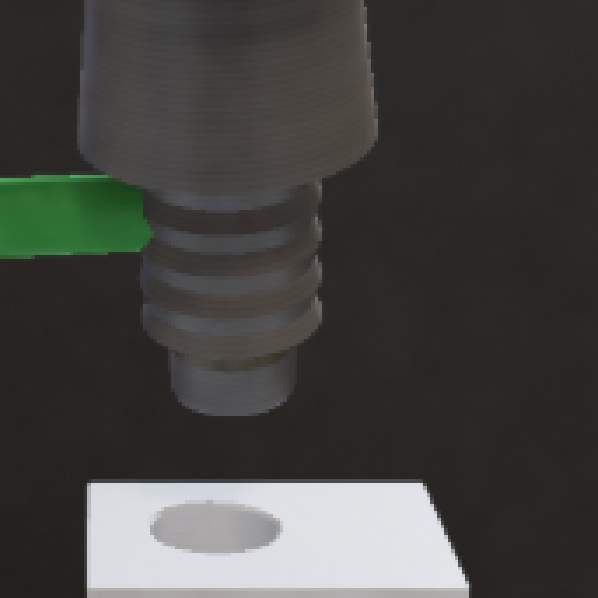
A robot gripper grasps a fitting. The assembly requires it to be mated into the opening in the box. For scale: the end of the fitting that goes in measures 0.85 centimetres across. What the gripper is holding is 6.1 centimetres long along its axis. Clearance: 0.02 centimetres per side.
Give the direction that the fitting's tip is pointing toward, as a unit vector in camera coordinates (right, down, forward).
[0.06, 0.86, 0.51]
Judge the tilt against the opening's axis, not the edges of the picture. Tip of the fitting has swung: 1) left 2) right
2
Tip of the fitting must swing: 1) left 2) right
1
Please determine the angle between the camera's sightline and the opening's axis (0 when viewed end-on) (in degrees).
67.4°
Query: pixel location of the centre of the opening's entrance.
(214, 526)
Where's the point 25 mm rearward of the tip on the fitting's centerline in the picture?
(224, 37)
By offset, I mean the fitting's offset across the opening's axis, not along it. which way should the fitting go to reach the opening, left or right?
left
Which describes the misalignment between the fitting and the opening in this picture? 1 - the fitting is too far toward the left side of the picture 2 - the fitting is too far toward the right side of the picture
2
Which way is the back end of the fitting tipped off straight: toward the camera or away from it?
The back end is tipped toward the camera.
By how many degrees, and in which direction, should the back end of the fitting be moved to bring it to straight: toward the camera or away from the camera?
12.6°, away from the camera
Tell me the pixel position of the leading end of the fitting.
(233, 385)
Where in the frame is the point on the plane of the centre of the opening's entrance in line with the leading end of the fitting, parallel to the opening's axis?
(230, 516)
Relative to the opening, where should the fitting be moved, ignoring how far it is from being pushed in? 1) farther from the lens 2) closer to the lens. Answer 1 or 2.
2
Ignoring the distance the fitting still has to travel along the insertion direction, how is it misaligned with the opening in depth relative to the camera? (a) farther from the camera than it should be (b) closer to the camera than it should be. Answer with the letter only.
a
